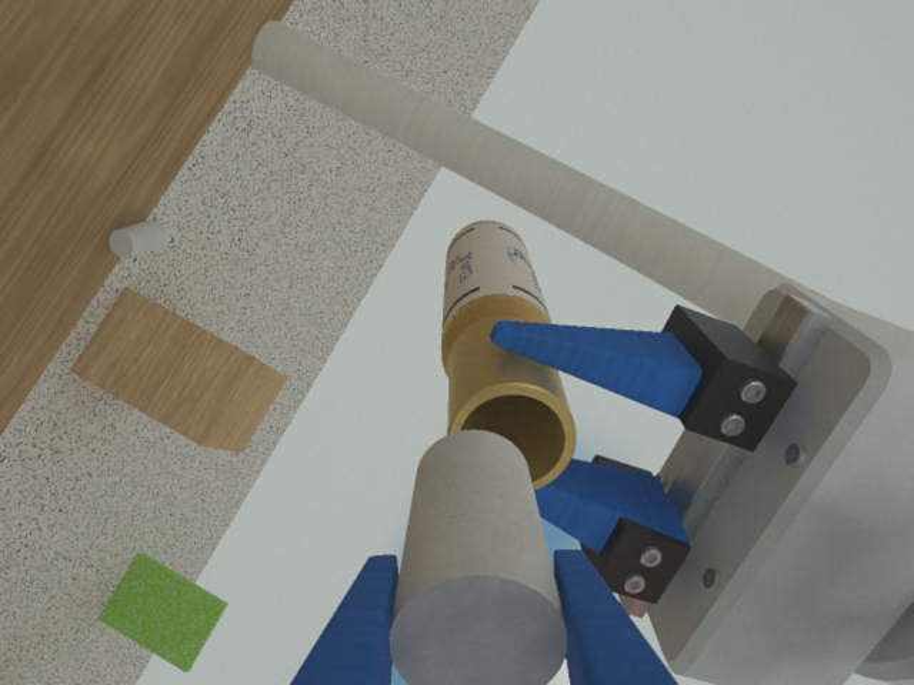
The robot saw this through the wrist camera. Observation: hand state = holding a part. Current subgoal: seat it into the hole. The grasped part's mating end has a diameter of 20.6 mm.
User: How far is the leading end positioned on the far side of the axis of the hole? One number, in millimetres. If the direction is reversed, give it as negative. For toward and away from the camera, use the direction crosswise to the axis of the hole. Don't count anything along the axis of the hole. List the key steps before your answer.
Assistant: Leading end at [472, 479], hole at [511, 441]
Gap along the axis ≈ 19.6 mm
Pushed straight in, it lands at [470, 421]
Its miss has a component of 23.7 px closer to the camera
Scale that way ≈ 4.41 px/mm
Offset = 23.7 / 4.41 = 5.4 mm
So: -5.4
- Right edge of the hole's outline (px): [565, 437]
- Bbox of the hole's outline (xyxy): [458, 394, 565, 486]
